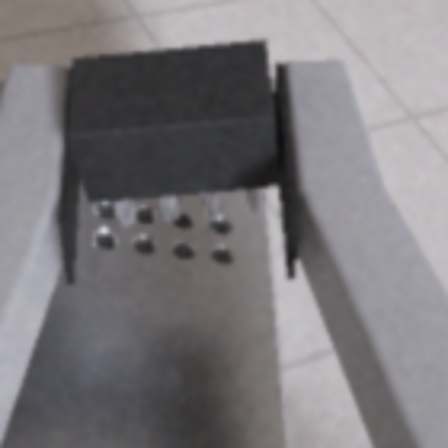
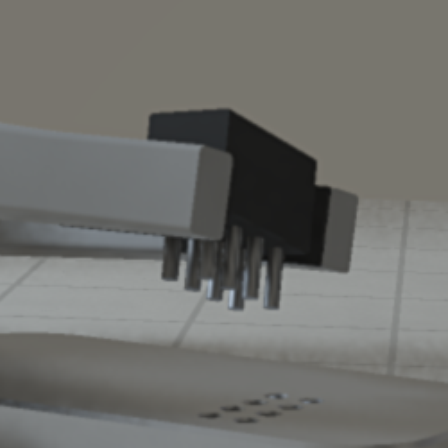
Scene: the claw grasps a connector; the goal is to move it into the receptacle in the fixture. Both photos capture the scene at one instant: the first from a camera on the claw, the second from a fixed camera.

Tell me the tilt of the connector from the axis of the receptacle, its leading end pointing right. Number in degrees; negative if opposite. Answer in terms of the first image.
18
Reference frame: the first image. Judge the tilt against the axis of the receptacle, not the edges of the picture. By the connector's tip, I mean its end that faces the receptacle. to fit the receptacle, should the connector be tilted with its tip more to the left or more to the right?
left
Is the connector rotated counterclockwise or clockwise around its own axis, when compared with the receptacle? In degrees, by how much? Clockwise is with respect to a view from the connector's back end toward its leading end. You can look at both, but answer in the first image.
0°
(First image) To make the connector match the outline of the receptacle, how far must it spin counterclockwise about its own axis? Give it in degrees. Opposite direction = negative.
0
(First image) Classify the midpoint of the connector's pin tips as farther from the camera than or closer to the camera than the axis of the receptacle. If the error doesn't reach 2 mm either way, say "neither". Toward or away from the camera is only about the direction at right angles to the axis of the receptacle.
Closer
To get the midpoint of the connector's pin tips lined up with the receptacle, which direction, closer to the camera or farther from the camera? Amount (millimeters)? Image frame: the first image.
5.4 mm farther
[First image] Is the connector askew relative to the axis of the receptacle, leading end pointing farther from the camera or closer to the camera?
Farther
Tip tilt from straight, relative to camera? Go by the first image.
13° away from the camera.
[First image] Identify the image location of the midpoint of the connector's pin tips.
(192, 195)
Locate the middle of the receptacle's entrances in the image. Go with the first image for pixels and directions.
(164, 232)
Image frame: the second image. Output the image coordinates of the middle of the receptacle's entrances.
(261, 407)
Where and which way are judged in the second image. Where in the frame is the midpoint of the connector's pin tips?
(221, 294)
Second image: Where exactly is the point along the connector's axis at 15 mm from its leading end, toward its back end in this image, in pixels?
(232, 175)
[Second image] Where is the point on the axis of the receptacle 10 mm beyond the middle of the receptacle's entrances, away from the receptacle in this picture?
(262, 327)
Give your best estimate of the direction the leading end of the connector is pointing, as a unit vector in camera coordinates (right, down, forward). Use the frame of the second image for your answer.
[-0.07, 0.99, -0.14]
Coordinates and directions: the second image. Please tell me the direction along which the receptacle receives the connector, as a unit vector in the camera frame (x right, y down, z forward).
[-0.05, 0.97, 0.24]
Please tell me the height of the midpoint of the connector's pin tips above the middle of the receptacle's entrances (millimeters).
13.5
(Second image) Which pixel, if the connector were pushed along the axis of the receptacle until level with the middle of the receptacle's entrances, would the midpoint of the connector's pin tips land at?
(220, 402)
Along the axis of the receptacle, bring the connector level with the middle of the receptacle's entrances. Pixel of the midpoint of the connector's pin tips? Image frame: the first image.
(167, 266)
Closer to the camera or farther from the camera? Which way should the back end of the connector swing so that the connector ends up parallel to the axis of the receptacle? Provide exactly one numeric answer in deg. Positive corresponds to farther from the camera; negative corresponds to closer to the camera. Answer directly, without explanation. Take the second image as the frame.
-21
